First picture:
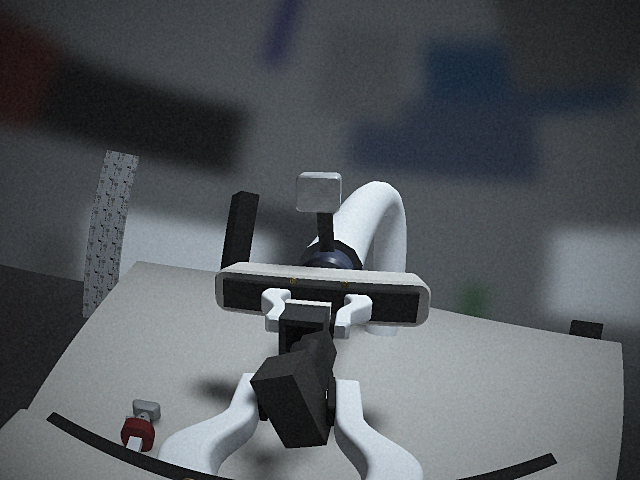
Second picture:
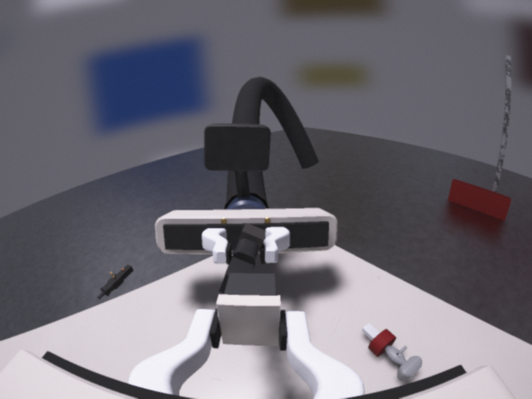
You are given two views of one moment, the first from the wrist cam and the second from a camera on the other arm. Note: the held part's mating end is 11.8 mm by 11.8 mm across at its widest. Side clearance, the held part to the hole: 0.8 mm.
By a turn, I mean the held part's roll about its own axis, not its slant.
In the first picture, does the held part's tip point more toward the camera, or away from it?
Away
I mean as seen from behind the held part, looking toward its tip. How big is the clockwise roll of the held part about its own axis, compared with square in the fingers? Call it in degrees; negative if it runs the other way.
-22
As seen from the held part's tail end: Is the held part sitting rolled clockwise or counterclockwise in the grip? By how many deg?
Counterclockwise, 22°
